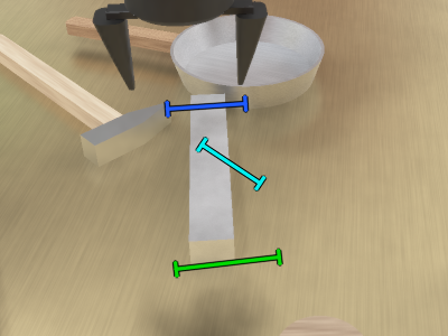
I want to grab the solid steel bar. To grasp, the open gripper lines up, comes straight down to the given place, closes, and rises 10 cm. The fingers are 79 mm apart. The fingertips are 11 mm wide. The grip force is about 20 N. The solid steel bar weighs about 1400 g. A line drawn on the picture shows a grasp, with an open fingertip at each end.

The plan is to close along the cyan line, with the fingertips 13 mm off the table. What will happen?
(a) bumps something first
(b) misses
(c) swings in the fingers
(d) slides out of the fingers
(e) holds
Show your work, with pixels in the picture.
Open fingertips: (202, 144) and (260, 183)
Way in: a finger hits the solid steel bar at (203, 130).
Answer: a
